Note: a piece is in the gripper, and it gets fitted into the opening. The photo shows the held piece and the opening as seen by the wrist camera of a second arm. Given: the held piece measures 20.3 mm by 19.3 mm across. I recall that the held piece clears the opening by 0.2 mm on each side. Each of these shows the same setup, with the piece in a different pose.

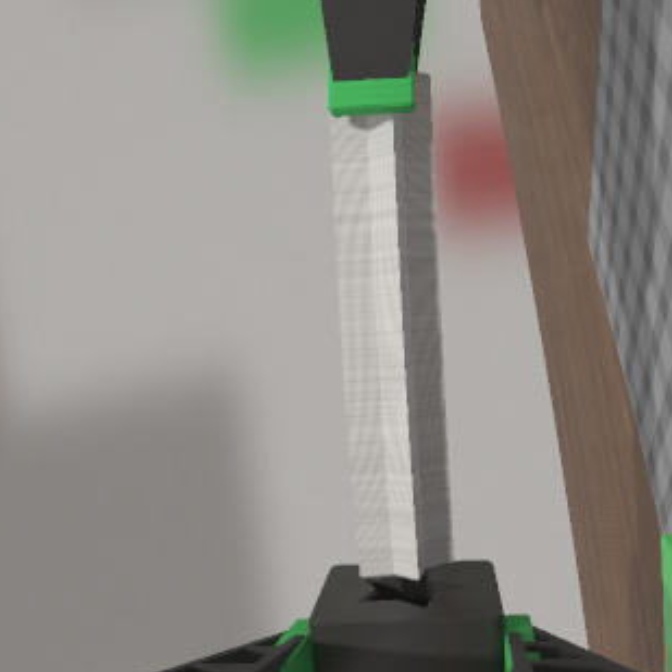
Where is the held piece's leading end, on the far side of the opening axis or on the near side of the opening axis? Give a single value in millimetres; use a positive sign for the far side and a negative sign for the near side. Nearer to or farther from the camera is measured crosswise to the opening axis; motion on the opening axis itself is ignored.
5
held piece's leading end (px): x=403, y=567

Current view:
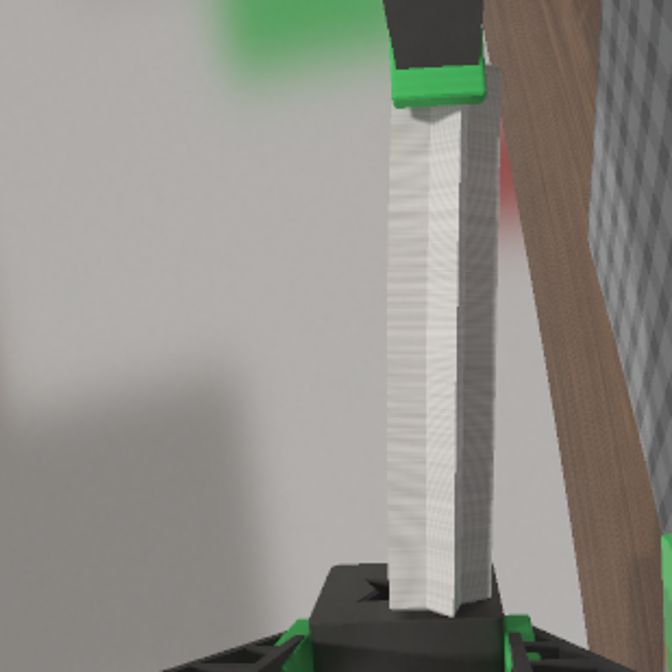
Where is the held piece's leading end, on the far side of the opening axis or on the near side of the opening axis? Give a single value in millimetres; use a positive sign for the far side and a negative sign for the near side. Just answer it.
-9
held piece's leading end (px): x=435, y=600

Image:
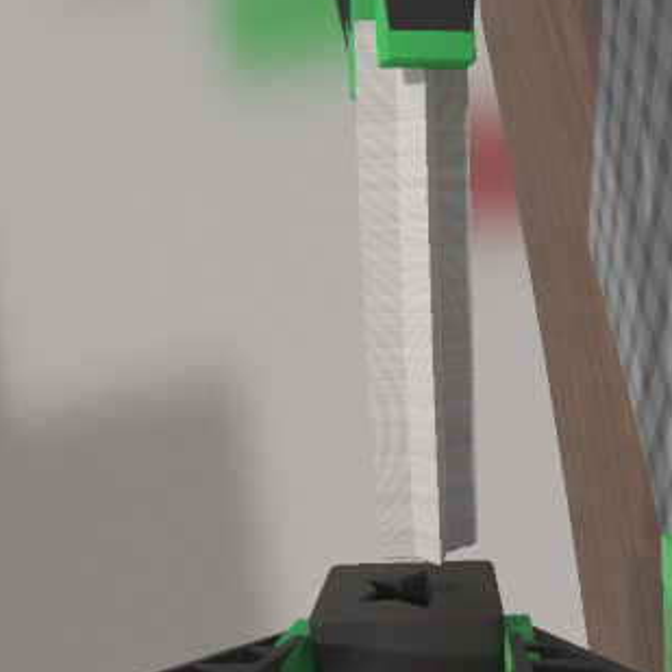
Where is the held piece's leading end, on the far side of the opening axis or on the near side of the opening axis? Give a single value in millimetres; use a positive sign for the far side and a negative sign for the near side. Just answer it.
2
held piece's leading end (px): x=425, y=546

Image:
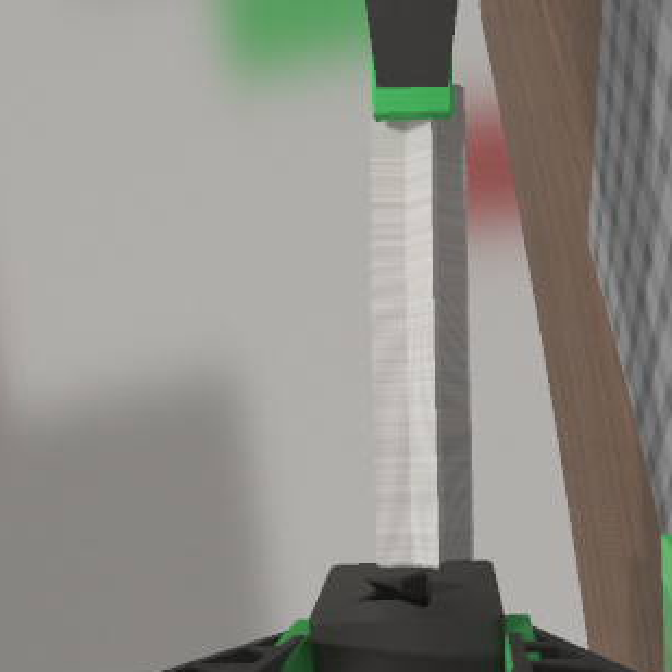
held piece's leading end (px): x=422, y=562

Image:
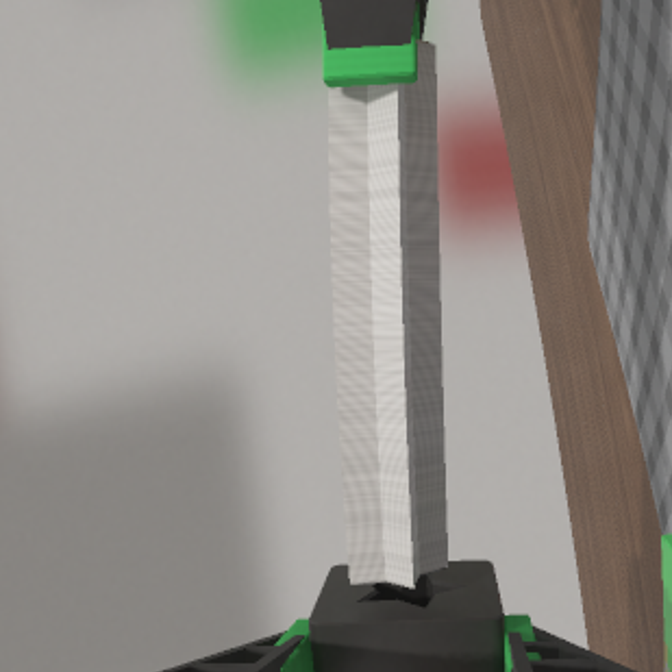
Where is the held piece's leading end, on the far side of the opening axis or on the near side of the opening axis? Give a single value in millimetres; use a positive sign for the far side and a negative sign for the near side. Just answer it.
-5
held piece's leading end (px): x=394, y=572

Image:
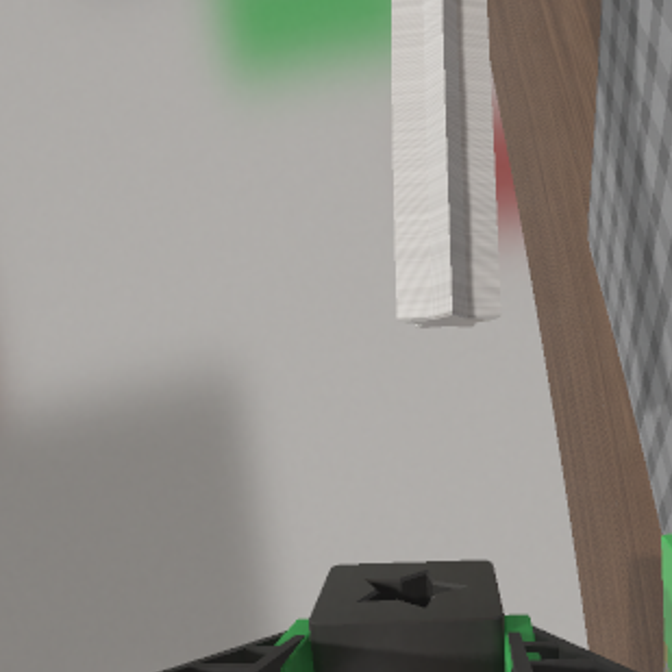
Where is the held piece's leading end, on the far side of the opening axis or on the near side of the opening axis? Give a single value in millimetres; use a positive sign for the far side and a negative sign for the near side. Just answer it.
6
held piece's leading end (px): x=448, y=322
